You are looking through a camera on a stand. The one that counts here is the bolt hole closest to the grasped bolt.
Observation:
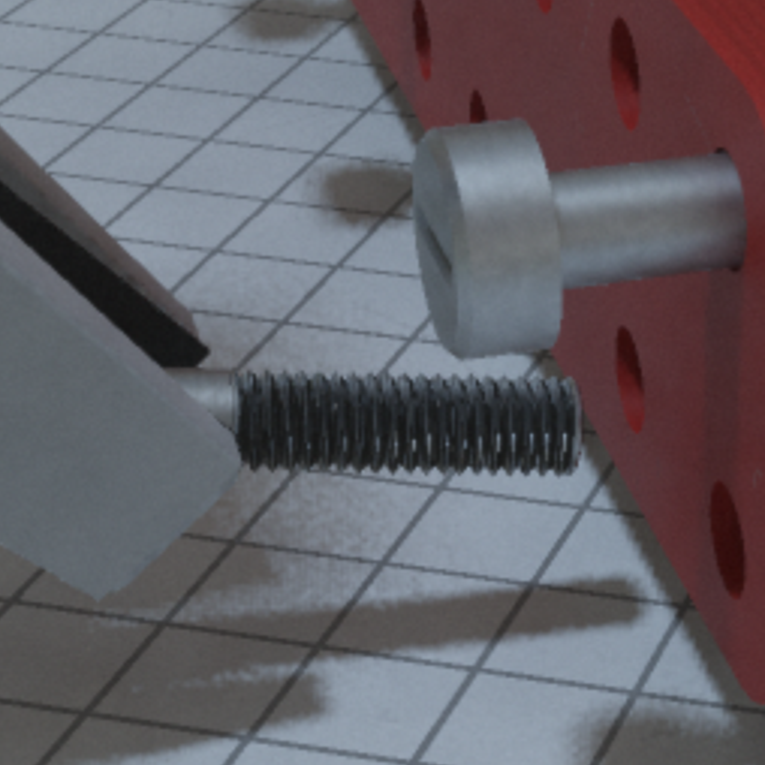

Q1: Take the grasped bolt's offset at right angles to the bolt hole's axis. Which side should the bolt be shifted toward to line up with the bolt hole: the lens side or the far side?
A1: the lens side

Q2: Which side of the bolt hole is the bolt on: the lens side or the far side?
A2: the far side

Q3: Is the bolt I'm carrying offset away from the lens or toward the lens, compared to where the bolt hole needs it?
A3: It's offset away from the lens.

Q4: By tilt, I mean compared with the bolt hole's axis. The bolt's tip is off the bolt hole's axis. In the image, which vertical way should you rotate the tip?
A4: Up

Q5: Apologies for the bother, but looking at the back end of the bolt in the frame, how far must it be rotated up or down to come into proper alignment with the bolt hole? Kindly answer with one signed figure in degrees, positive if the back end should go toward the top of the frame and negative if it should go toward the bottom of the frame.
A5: -9.5°

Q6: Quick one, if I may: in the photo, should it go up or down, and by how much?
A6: Up, 3 mm
